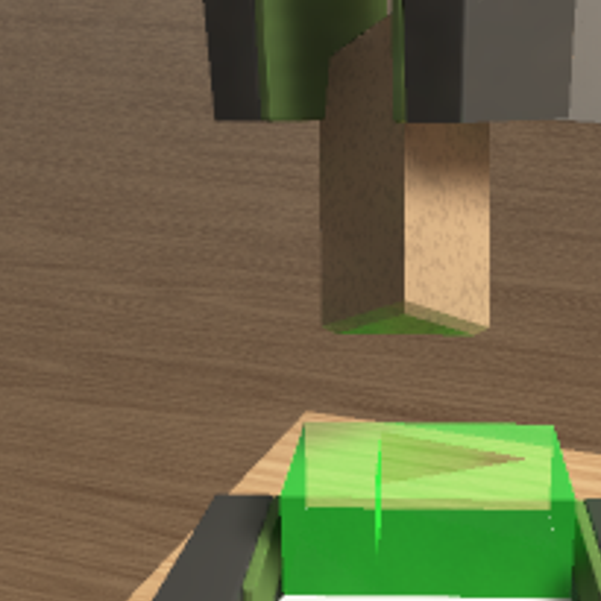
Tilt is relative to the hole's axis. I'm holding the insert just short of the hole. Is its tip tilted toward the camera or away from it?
Toward the camera.
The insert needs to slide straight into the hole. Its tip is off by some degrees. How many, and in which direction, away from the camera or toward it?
21 degrees, toward the camera.
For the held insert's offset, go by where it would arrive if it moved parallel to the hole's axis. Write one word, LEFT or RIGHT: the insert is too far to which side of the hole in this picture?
LEFT
